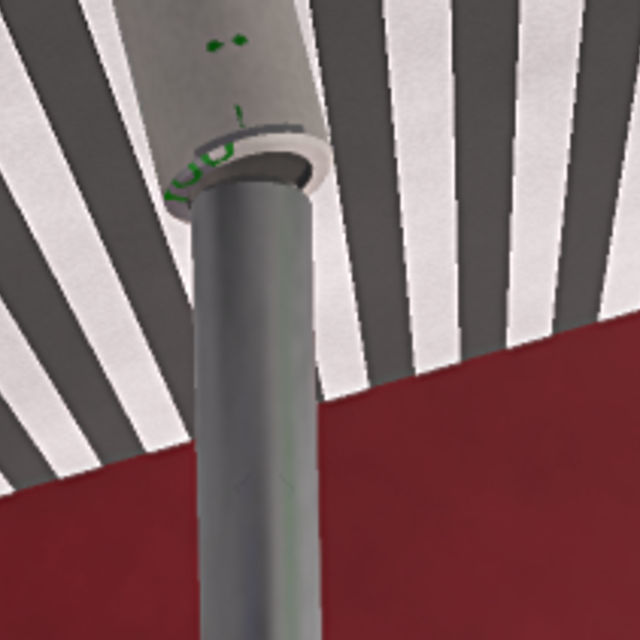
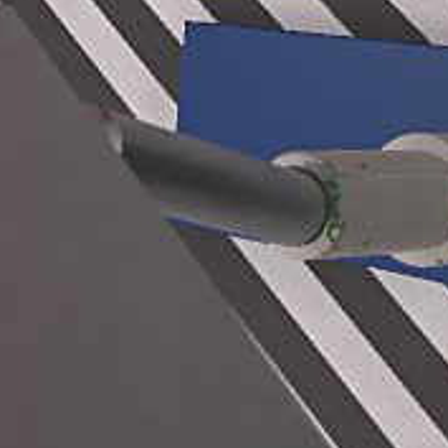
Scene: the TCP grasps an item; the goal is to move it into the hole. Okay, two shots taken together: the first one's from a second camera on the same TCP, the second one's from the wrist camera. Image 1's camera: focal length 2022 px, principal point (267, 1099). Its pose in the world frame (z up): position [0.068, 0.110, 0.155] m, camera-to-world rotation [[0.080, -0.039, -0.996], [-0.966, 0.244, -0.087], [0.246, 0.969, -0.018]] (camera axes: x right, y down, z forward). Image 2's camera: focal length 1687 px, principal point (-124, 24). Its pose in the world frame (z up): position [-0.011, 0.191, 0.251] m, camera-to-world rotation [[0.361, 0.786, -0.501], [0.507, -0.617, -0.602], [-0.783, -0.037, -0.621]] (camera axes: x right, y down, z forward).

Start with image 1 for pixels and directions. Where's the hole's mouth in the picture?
(250, 186)

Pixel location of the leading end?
(251, 195)

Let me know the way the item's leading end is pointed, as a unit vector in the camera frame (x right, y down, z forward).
[-0.02, -1.00, -0.03]

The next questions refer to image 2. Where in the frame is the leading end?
(295, 210)

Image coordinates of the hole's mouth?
(296, 205)

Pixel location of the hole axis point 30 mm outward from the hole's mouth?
(119, 214)

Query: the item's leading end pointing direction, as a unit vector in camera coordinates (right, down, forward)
[0.68, 0.22, 0.70]

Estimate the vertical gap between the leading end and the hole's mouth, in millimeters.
1

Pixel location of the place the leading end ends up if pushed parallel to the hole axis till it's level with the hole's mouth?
(300, 210)

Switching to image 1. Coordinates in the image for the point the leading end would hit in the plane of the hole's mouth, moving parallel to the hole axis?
(247, 182)

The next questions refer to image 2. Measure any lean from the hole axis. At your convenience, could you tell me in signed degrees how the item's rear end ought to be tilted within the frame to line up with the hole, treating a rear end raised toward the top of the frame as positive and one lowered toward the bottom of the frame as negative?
-9.8°

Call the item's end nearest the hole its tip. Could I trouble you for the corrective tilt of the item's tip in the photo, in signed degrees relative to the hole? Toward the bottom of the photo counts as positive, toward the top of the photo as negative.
-9.8°

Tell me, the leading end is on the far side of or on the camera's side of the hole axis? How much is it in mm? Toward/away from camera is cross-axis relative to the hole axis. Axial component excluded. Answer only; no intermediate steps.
1 mm to the camera's side

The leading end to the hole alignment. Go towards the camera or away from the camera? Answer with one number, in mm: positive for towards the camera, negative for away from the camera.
-1

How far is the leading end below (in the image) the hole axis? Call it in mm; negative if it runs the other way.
1

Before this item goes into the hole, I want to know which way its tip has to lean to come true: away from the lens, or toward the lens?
Toward the lens

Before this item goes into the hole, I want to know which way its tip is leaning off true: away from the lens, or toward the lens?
Away from the lens
